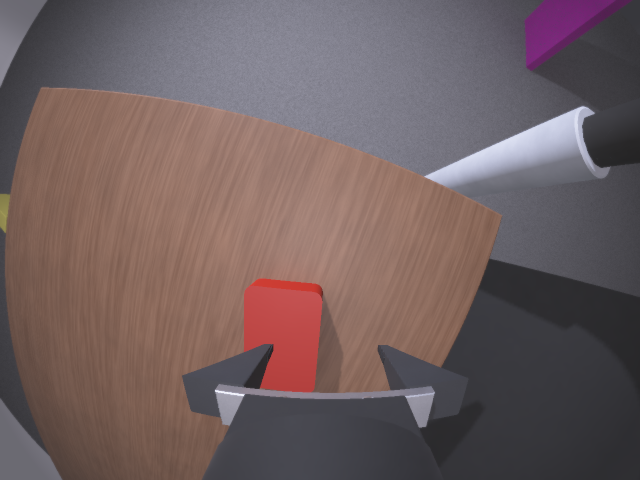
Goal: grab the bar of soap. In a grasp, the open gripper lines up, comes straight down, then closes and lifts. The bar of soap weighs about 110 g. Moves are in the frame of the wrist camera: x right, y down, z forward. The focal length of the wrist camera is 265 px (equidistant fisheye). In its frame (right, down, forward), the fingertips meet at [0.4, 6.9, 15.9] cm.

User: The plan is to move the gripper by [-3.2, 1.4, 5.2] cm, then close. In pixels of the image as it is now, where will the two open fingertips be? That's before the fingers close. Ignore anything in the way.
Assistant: [247, 336] and [325, 339]

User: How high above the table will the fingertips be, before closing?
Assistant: 0.6 cm

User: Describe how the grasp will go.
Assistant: It's held firmly, and lifts cleanly.
